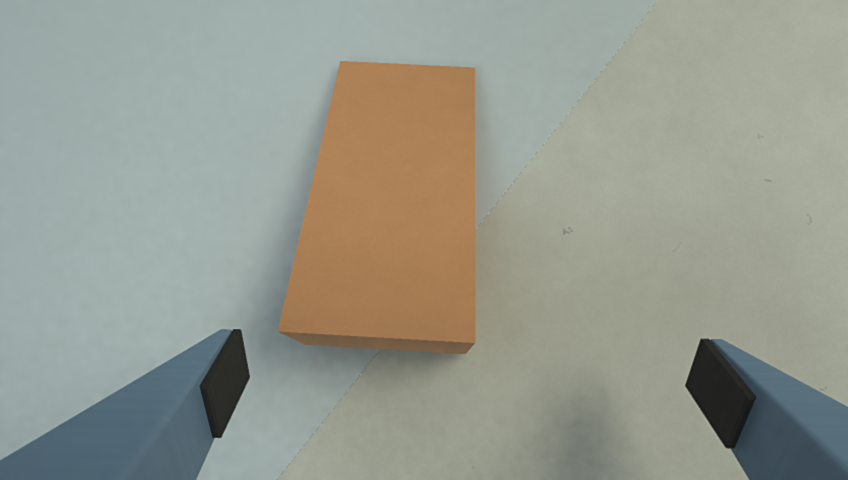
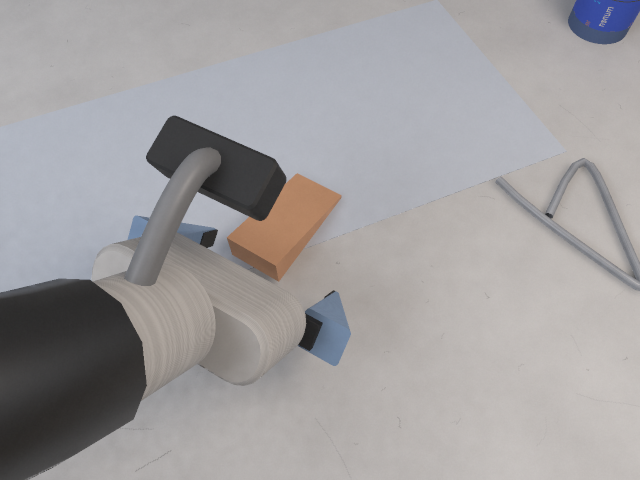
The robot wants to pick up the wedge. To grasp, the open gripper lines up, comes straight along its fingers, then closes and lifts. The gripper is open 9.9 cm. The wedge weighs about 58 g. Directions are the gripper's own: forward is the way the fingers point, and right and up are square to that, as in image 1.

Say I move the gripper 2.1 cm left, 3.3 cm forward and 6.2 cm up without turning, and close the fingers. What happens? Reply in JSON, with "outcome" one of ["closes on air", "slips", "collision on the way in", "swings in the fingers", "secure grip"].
{"outcome": "closes on air"}

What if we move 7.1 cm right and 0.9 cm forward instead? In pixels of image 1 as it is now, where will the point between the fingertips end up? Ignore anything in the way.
(765, 337)

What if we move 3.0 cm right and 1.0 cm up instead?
(613, 321)

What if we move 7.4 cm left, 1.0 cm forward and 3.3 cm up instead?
(123, 195)
